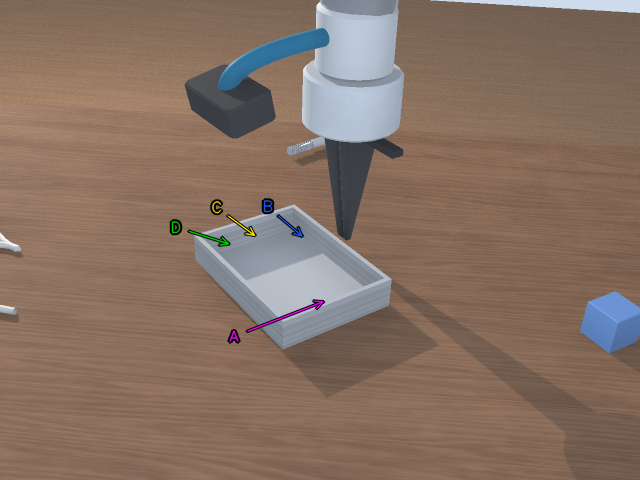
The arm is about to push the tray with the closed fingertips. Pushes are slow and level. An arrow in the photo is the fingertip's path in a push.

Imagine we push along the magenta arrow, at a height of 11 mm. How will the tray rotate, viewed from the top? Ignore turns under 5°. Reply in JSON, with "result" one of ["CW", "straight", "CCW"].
{"result": "CCW"}
